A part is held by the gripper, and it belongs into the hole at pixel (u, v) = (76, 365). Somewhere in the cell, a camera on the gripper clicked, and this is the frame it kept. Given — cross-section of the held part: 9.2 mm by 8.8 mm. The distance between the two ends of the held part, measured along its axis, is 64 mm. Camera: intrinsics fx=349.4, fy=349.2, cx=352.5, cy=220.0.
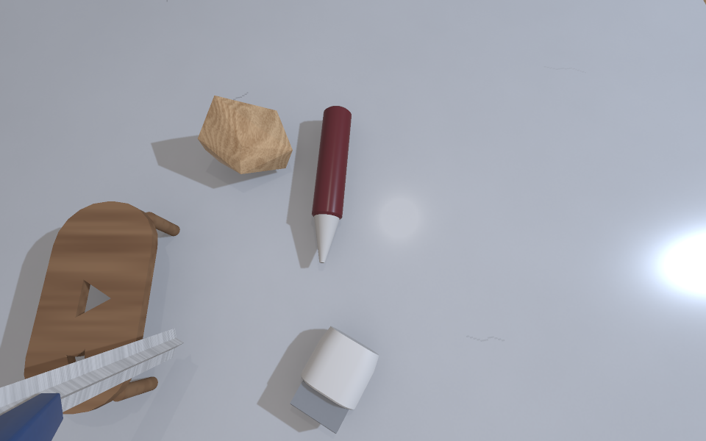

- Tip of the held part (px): (169, 342)
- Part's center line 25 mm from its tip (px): (116, 364)
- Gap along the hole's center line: 4 mm
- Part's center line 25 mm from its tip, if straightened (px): (118, 348)
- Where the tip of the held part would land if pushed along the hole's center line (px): (175, 342)
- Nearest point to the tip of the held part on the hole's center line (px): (67, 367)
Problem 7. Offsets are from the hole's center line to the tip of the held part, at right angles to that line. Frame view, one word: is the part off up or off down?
up
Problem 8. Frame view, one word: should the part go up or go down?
down
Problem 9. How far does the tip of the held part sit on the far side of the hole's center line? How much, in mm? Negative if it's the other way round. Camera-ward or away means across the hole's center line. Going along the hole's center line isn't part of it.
-33
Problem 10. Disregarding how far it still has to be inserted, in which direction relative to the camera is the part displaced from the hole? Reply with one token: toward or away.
toward
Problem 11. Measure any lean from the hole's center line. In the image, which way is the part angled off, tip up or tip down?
Tip up
